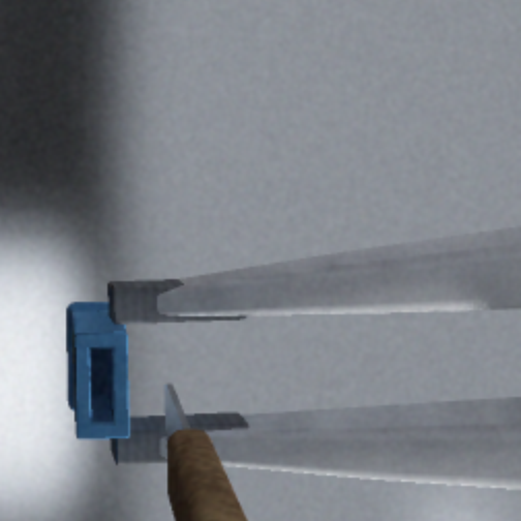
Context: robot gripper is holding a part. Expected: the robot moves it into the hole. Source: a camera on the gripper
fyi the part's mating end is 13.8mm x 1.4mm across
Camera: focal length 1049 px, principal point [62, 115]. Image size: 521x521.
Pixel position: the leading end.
[166, 403]
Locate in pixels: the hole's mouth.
[101, 386]
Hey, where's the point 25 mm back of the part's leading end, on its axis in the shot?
[178, 439]
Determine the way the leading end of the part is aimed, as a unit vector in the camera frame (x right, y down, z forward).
[-0.01, -0.02, 1.00]
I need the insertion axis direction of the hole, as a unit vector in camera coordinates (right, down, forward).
[-0.01, -0.02, 1.00]
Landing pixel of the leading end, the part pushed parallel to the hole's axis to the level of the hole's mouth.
[165, 403]
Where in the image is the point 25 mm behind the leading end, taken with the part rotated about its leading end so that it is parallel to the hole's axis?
[179, 439]
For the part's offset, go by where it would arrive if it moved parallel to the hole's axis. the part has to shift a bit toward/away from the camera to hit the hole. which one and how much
toward, 7.8 mm
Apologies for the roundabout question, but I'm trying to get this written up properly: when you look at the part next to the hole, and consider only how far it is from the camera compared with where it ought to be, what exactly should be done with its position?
Move it closer to the camera
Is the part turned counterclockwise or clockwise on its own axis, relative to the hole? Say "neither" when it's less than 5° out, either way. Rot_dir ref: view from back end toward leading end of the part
neither
